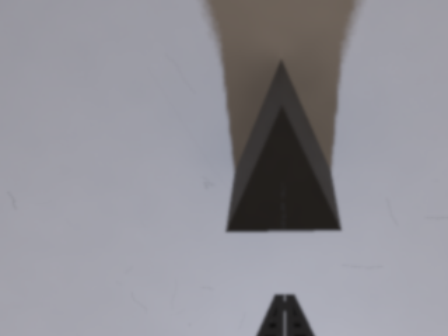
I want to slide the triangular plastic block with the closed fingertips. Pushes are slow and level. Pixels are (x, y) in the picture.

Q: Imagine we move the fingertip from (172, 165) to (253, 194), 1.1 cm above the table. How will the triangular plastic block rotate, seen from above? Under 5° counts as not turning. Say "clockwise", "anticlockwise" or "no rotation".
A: anticlockwise
